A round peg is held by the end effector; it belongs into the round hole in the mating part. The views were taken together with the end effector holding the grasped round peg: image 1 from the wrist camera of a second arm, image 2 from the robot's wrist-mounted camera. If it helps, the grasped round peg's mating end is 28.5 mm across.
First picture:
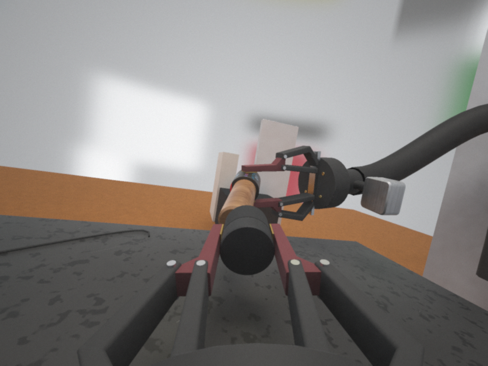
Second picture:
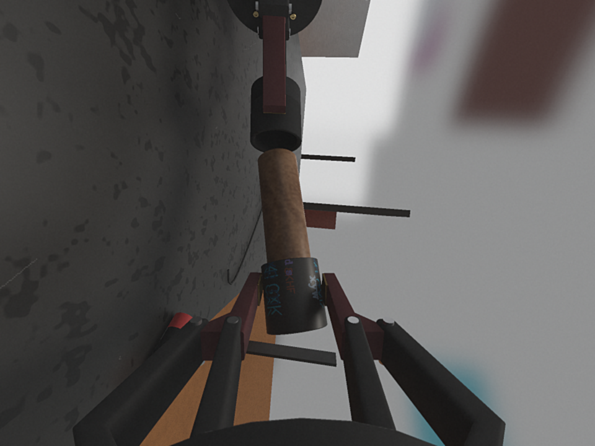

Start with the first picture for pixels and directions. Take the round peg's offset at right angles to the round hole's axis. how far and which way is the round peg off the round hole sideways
11.0 mm left
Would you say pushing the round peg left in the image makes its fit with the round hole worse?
Yes
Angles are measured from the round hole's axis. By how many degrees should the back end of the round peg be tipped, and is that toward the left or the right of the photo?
7°, toward the left.
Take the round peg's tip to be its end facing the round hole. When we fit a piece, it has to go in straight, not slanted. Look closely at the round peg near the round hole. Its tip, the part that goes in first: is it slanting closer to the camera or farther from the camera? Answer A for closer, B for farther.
B
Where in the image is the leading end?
(233, 221)
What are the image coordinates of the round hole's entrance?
(246, 225)
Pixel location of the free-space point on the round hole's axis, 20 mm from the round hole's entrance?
(246, 216)
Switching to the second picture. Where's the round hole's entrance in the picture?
(276, 142)
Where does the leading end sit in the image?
(276, 158)
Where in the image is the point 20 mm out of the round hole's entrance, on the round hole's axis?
(276, 170)
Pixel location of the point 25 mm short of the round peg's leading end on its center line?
(280, 188)
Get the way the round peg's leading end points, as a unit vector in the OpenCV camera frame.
[-0.13, -0.95, 0.29]
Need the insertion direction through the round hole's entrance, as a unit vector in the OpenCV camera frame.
[-0.02, -0.98, 0.18]
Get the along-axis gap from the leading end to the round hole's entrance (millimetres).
6.0
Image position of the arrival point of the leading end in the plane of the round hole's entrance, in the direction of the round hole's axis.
(276, 150)
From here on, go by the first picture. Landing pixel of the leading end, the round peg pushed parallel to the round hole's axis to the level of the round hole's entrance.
(233, 224)
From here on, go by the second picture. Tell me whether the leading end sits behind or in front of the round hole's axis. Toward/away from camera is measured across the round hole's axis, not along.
Behind
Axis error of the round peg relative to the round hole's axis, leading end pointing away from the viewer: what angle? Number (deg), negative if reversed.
7
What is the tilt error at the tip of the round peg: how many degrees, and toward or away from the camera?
7° away from the camera
